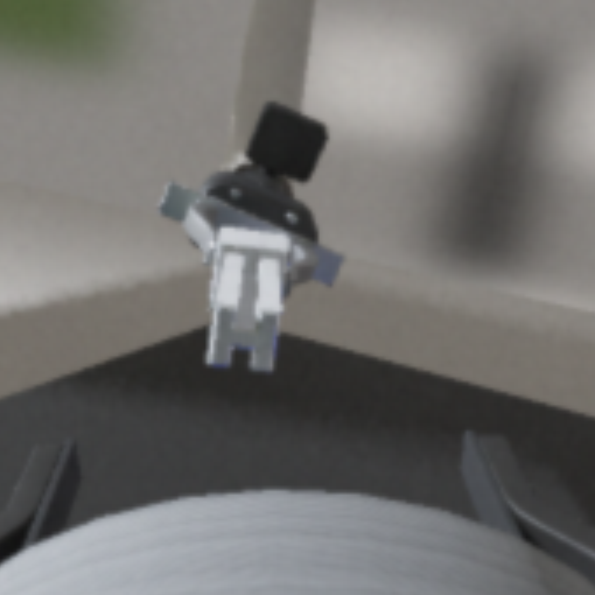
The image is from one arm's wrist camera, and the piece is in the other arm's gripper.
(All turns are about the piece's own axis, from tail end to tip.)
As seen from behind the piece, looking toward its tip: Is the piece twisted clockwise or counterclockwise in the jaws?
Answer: clockwise
